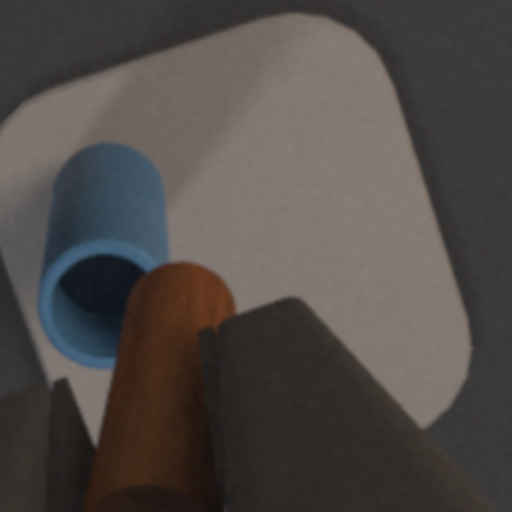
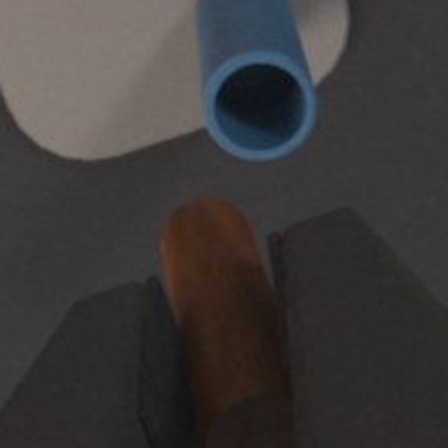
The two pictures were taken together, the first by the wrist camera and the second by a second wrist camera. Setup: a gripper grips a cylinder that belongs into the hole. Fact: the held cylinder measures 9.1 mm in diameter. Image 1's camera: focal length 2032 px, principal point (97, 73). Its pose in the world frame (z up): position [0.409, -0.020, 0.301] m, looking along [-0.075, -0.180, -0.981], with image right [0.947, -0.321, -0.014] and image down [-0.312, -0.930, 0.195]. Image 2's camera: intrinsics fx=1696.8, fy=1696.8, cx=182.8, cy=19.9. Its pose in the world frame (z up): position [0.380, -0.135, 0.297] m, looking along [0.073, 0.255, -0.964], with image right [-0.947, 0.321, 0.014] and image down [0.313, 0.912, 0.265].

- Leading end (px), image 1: (181, 313)
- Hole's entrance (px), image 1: (105, 306)
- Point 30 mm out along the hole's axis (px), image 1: (101, 422)
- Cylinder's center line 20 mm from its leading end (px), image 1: (168, 407)
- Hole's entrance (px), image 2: (260, 107)
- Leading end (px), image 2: (206, 241)
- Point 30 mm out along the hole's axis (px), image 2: (278, 208)
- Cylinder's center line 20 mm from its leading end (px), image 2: (229, 323)
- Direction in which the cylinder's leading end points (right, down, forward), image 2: [-0.09, -0.23, 0.97]
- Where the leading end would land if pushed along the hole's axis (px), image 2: (200, 163)
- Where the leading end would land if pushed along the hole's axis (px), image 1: (175, 239)
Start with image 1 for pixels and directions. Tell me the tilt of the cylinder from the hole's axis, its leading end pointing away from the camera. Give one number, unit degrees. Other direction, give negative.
-2
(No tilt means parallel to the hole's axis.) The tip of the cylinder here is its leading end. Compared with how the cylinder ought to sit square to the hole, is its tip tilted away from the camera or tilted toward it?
Toward it
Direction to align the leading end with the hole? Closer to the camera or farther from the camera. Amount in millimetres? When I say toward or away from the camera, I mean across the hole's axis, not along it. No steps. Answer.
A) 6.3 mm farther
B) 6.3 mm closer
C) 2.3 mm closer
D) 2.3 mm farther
A
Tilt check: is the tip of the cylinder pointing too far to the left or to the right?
right
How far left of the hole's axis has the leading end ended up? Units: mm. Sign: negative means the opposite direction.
-6.7
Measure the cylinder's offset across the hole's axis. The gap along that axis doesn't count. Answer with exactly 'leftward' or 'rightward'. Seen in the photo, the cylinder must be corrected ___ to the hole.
leftward
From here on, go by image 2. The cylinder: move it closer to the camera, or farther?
Closer
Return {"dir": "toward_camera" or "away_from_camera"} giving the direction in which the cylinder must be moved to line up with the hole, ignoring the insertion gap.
{"dir": "toward_camera"}
